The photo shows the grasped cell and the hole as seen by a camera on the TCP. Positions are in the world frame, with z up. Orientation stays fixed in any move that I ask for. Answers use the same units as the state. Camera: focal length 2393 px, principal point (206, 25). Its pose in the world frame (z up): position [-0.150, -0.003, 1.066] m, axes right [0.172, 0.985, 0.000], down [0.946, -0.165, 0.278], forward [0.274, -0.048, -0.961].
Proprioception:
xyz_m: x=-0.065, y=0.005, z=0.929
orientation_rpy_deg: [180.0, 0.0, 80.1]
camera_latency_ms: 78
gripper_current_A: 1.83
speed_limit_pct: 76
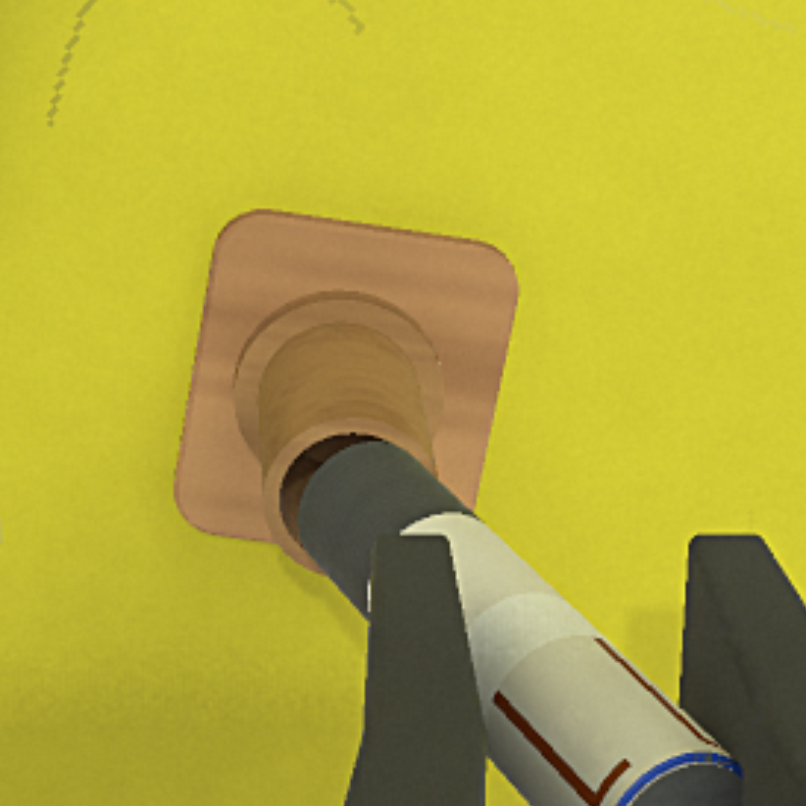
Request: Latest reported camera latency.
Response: 78 ms
